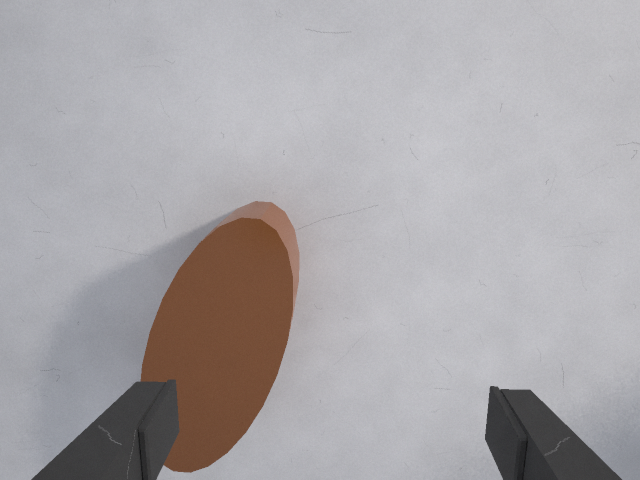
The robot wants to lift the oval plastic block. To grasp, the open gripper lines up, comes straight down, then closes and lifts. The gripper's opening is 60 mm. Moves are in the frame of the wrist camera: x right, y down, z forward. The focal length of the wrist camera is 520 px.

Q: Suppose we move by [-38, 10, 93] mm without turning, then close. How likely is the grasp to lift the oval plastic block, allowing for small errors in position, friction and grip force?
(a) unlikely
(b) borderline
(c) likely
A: c

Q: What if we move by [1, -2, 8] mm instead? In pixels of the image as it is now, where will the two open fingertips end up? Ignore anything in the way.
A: [192, 384] and [477, 390]

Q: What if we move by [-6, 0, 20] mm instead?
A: [175, 378] and [432, 383]
